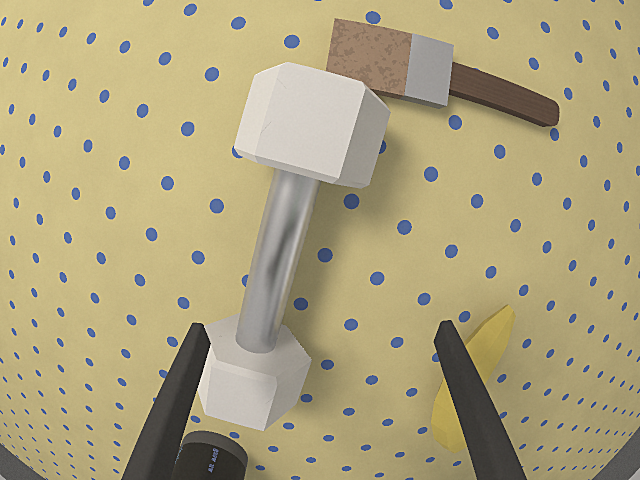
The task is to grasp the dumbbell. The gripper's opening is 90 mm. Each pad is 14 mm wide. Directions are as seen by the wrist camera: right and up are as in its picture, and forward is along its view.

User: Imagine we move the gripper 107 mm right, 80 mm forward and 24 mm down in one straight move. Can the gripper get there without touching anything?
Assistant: Yes

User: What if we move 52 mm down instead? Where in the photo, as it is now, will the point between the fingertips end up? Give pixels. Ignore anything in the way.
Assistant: (321, 448)

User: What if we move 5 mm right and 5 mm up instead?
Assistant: (334, 325)

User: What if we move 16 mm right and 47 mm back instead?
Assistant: (387, 391)

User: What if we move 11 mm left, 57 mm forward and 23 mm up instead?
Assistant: (300, 265)

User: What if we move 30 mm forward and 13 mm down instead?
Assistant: (321, 344)

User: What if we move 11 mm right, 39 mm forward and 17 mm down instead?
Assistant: (343, 345)

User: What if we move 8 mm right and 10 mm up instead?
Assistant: (343, 311)

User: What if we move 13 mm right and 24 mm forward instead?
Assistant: (350, 321)
